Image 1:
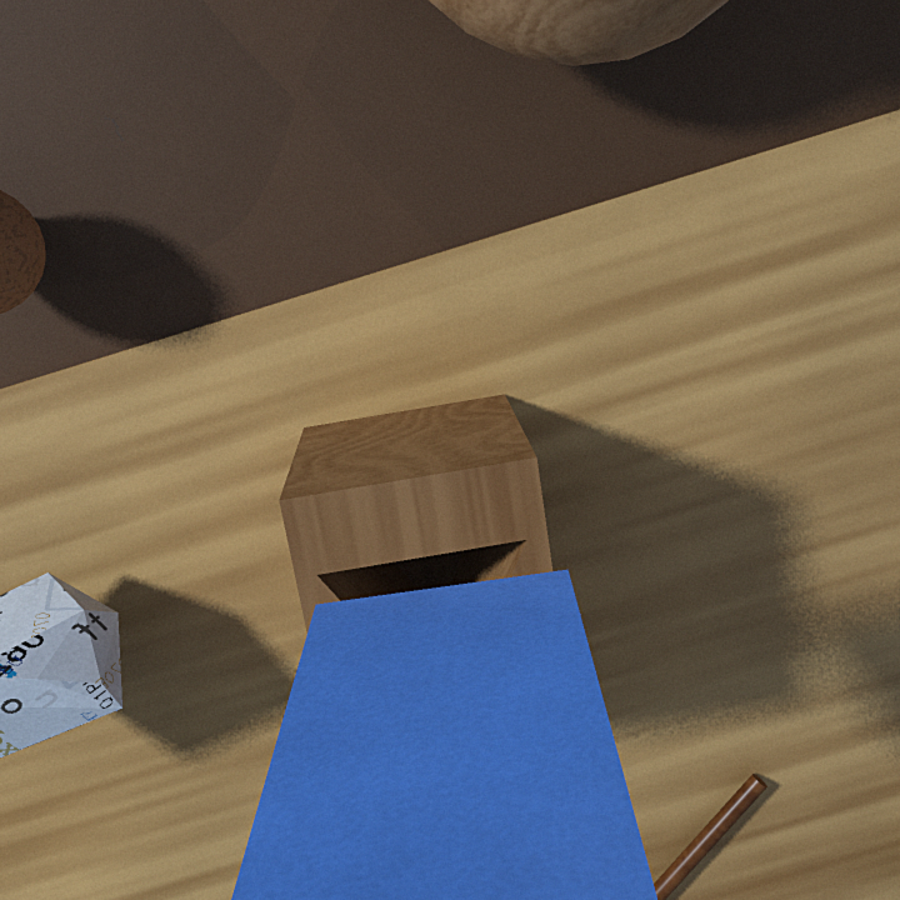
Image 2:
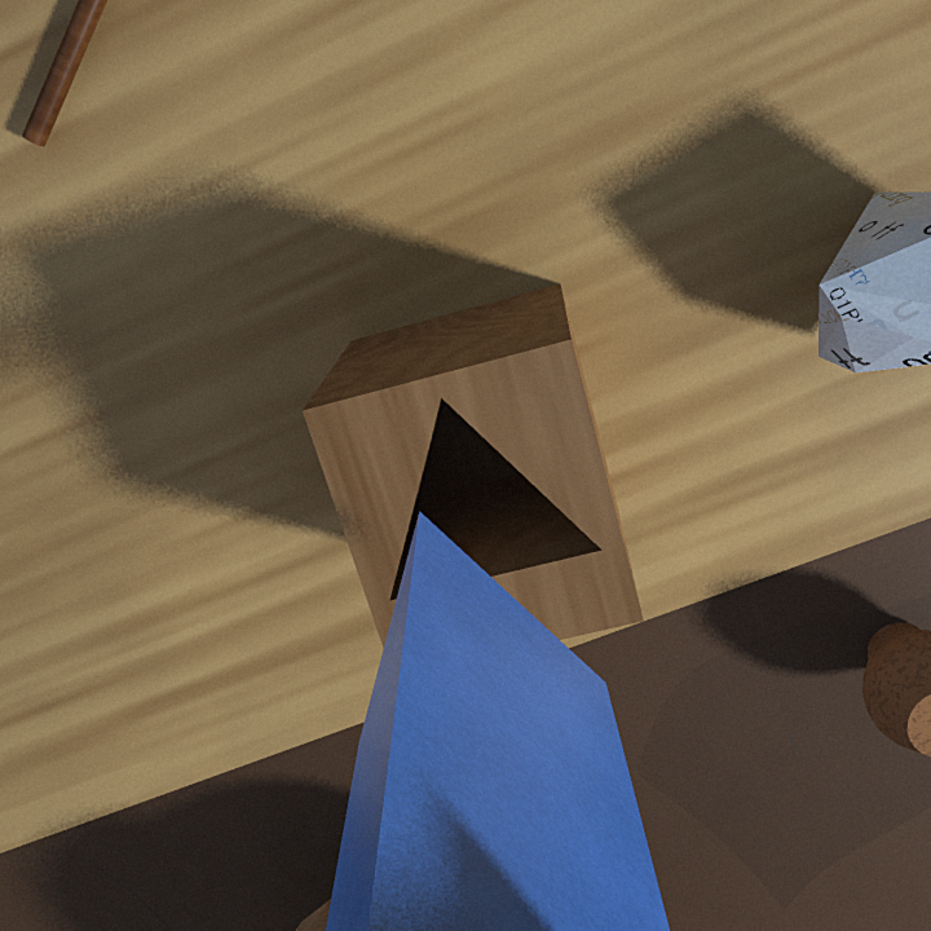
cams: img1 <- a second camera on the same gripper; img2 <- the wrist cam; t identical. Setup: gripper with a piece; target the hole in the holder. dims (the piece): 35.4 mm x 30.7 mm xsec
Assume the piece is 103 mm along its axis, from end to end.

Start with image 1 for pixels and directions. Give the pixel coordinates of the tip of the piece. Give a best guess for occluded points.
[452, 648]

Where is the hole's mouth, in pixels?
[431, 613]

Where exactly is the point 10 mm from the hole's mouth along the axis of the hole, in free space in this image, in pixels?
[434, 638]

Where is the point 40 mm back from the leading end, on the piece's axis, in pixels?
[452, 825]

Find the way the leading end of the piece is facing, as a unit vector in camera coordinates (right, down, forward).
[0.00, -0.29, 0.96]

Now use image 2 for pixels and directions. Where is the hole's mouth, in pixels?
[477, 518]

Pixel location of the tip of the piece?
[461, 644]

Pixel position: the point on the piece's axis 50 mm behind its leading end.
[459, 884]

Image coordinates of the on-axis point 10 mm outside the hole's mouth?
[474, 543]

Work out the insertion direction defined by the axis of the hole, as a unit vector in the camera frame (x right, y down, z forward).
[0.05, -0.32, 0.95]

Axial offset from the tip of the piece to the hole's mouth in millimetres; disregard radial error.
29 mm

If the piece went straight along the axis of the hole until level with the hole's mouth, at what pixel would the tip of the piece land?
[470, 559]

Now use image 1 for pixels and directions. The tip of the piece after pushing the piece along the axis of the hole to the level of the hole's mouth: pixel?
[442, 574]

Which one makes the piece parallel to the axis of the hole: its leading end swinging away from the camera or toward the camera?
Away

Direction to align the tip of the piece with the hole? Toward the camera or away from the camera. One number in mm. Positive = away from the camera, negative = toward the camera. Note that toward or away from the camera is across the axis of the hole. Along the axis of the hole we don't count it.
7

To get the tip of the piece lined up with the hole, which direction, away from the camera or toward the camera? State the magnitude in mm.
Away, 7 mm

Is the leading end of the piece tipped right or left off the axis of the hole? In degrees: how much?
Right, 3°

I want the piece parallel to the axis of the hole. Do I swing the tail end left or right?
Right

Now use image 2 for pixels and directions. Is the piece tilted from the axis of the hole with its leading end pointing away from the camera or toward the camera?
Away

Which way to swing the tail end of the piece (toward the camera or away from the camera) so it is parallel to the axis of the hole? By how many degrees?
Away, 2°
